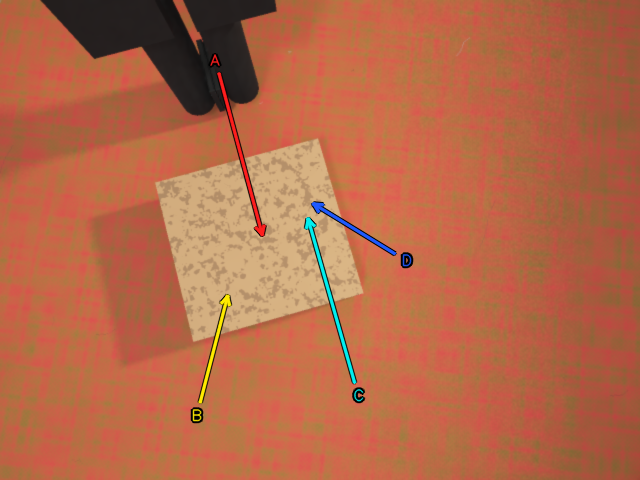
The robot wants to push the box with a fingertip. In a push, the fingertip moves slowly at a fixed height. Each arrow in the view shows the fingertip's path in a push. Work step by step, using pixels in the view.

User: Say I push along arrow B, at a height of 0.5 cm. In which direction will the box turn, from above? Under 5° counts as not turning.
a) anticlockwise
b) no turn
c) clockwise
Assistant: Center of mass: (261, 240)
Path: (200, 402) to (227, 296)
Looking along the push, its line passes 0.8 cm left of the center of mass.
Pushing on the left turns it clockwise.
Answer: c
